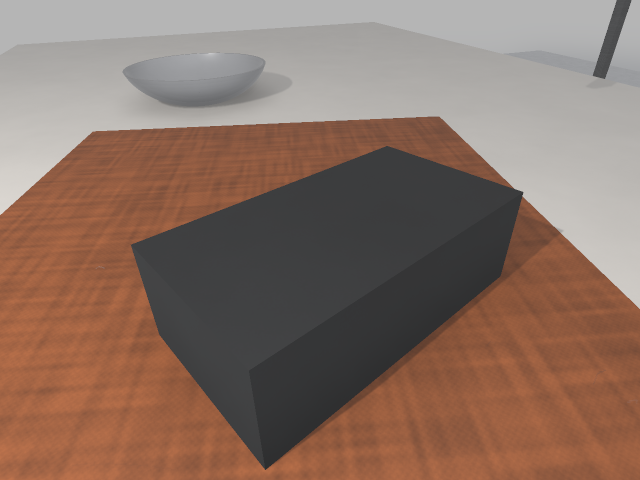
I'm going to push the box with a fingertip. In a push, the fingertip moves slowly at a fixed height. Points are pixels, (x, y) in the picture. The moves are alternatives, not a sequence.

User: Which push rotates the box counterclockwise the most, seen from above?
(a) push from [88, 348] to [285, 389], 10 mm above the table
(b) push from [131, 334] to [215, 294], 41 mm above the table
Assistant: (a)

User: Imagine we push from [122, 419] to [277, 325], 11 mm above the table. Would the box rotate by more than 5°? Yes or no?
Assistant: No

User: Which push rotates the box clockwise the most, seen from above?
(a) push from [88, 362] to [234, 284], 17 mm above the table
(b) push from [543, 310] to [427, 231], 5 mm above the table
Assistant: (a)

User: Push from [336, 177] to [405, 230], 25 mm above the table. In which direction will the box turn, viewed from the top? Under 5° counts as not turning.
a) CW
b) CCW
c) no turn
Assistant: a

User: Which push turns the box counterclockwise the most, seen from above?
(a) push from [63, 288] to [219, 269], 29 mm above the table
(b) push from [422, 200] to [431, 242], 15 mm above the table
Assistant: (a)

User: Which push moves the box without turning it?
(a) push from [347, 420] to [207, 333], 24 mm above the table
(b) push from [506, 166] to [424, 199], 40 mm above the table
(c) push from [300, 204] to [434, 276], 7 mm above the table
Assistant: (b)
